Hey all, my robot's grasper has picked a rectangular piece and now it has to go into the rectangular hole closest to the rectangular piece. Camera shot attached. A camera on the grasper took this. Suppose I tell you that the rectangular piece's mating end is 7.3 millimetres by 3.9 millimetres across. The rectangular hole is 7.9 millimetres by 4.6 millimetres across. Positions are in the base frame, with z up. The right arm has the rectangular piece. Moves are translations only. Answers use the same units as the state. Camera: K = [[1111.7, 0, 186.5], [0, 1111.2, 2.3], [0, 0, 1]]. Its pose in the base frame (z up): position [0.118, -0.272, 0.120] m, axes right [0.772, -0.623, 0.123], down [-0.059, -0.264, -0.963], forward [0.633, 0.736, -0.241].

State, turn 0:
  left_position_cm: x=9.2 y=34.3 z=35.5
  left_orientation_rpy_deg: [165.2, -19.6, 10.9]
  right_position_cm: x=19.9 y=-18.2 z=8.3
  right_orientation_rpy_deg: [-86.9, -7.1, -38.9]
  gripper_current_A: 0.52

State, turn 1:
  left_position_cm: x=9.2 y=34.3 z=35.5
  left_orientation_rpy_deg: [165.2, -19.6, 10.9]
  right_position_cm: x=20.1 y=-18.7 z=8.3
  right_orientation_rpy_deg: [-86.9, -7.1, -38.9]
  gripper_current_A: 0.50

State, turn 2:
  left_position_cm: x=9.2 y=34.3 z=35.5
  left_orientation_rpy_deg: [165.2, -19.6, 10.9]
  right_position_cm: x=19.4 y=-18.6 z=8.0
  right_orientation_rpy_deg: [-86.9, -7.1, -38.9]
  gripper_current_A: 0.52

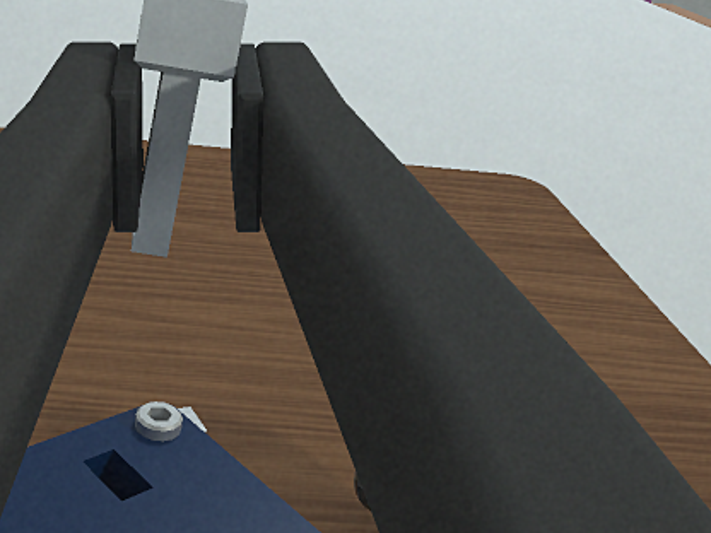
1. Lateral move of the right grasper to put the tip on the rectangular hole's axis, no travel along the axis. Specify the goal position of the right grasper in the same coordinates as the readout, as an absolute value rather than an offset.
x=19.4 y=-18.5 z=8.0

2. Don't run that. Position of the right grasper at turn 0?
x=19.9 y=-18.2 z=8.3

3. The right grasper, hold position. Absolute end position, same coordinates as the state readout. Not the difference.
x=19.4 y=-18.6 z=8.0
